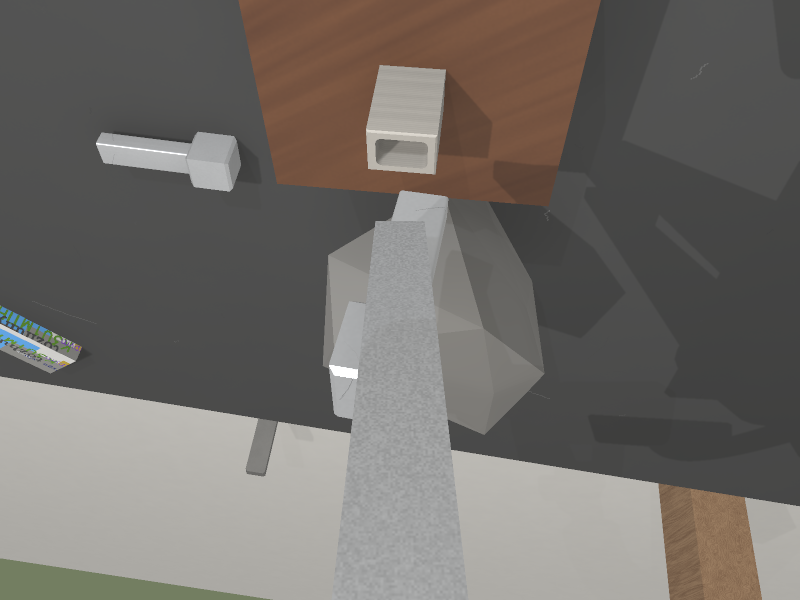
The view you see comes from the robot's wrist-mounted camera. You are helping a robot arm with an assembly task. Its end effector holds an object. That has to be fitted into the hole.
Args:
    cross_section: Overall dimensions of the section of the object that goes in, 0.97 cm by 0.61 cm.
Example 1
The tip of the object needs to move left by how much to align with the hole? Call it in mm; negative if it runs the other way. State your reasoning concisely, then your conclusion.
Leading end at (423, 205), hole at (401, 153)
Gap along the axis ≈ 14.2 mm
Pushed straight in, it lands at (429, 155)
Its miss has a component of 28.4 px right
Scale that way ≈ 4.74 px/mm
Offset = 28.4 / 4.74 = 6.0 mm
=> 6.0
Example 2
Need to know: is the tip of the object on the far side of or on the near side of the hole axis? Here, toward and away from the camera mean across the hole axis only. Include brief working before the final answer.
Leading end at (423, 205), hole at (401, 153)
Gap along the axis ≈ 14.2 mm
Pushed straight in, it lands at (429, 155)
Its miss has a component of 2.9 px to the near side
Scale that way ≈ 3.52 px/mm
Offset = 2.9 / 3.52 = 0.8 mm
=> Near side
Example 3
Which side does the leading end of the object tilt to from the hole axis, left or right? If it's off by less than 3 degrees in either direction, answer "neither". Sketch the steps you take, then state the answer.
Leading end at (423, 205)
10 mm back along its center line: (414, 239)
If it were straight, that would be at (418, 243)
The difference has a component of 4.4 px left
At about 5.27 px/mm, that's 4.4 / 5.27 = 0.8 mm
Its rear end leans asin(0.8 / 10) = 5° that way, so its leading end points right
=> Right
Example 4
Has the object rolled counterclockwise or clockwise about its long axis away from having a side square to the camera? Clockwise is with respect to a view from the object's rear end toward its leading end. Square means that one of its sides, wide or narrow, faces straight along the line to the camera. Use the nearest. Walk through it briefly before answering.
Across its leading end, its midline runs from (399, 201) to (447, 208)
Square to the camera, that would run from (399, 199) to (447, 211)
So it's rolled about 9° counterclockwise
=> Counterclockwise
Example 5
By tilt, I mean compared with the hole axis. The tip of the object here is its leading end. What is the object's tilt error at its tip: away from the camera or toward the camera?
The tip is off by 6° away from the camera.
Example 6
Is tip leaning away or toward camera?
away
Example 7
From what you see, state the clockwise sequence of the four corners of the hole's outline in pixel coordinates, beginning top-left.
(374, 138), (428, 142), (427, 168), (376, 164)
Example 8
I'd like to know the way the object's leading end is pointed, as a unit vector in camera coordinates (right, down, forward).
[0.19, -0.74, 0.65]
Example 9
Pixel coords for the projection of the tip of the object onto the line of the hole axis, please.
(393, 203)
